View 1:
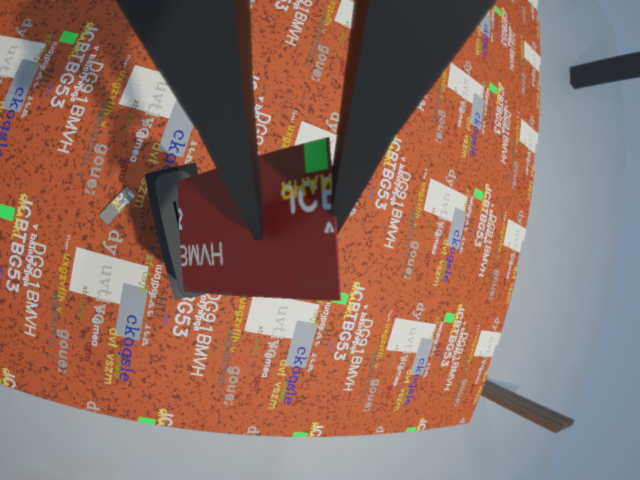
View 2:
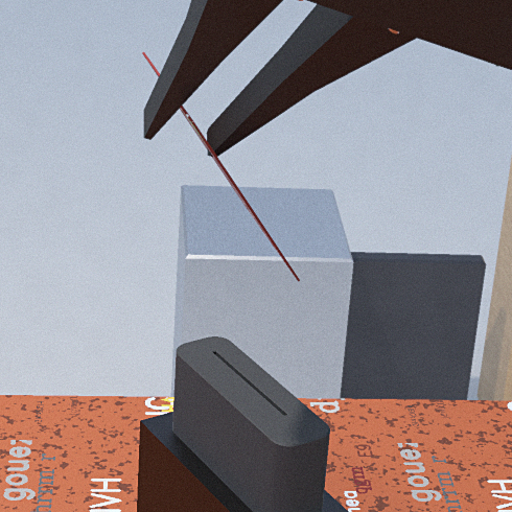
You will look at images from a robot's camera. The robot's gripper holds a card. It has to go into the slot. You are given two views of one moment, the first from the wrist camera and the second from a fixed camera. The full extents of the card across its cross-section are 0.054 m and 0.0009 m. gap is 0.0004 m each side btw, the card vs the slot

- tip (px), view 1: x=180, y=236
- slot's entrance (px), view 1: x=183, y=241
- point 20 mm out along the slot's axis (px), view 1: x=183, y=244
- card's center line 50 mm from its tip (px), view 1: x=253, y=226
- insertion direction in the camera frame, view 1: [-0.40, -0.08, 0.91]
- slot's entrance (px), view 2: x=249, y=381
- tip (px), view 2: x=272, y=243
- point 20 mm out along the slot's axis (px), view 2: x=252, y=338
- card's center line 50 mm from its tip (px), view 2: x=213, y=155
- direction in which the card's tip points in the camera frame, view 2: [0.40, 0.65, 0.64]
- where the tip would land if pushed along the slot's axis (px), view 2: x=261, y=391
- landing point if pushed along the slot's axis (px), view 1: x=179, y=229
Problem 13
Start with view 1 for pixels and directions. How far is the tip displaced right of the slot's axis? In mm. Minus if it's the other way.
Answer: -2.1
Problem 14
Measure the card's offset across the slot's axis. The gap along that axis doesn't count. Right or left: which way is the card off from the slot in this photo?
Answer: It's off to the left.
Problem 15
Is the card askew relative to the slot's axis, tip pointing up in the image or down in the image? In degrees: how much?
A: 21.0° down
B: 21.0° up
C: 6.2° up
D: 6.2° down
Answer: D
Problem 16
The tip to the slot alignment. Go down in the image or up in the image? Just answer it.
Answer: down
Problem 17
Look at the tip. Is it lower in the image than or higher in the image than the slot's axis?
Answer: higher
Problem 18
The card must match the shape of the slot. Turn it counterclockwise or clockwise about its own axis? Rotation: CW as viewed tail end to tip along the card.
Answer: counterclockwise
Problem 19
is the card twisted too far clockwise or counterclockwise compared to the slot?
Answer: clockwise
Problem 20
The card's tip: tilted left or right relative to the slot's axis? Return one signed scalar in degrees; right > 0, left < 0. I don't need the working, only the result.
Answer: -34.0
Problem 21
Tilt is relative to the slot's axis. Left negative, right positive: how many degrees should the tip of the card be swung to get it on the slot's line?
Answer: 34.0°
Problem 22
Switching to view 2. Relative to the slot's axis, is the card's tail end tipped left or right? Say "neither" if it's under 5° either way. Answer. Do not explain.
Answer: left
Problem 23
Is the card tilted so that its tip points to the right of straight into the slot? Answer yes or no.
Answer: yes
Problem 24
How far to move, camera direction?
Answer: 6.6 mm away from the camera.
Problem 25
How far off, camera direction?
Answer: 6.6 mm too close to the camera.
